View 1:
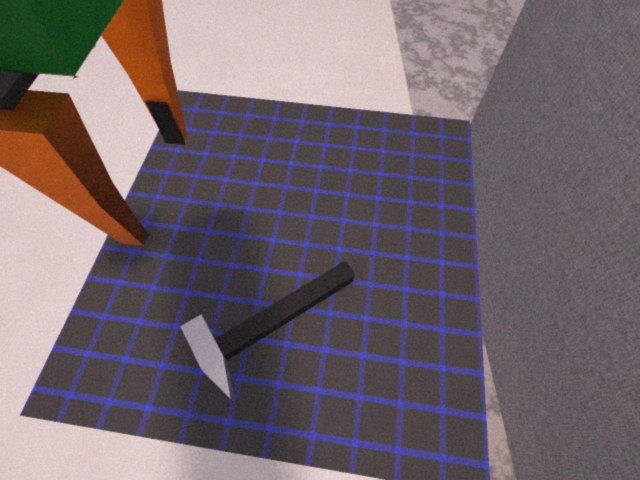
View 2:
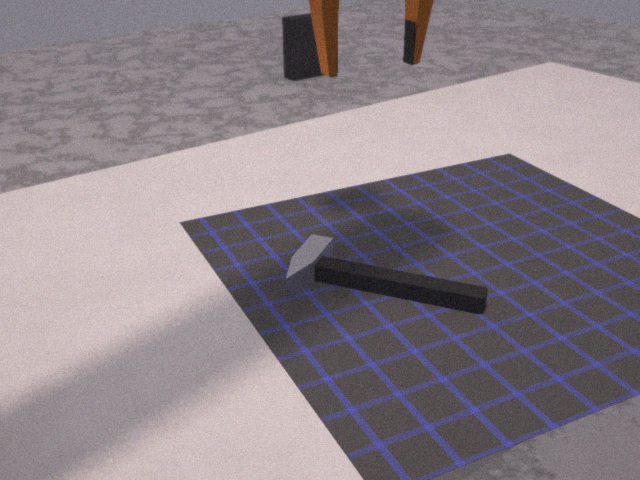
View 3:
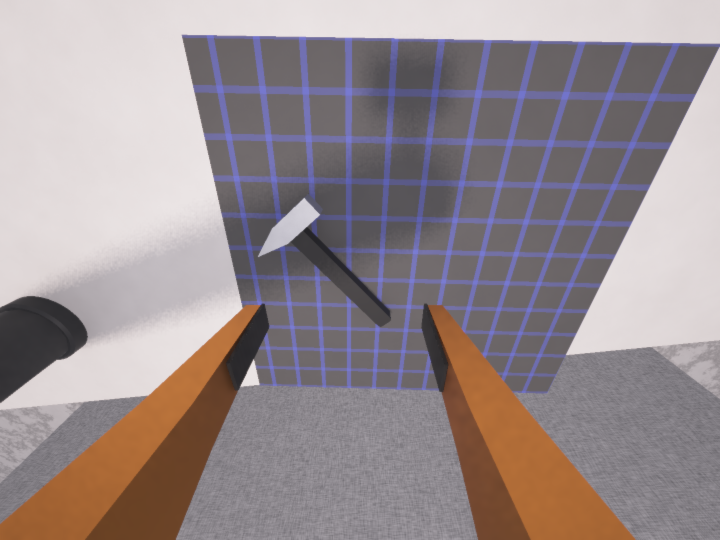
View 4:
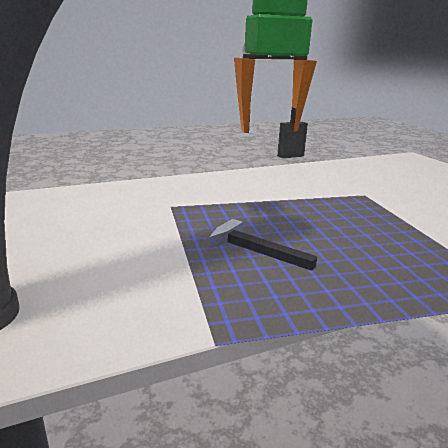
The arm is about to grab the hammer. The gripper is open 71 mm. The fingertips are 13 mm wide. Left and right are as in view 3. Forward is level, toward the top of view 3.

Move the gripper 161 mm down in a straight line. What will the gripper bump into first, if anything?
The hammer
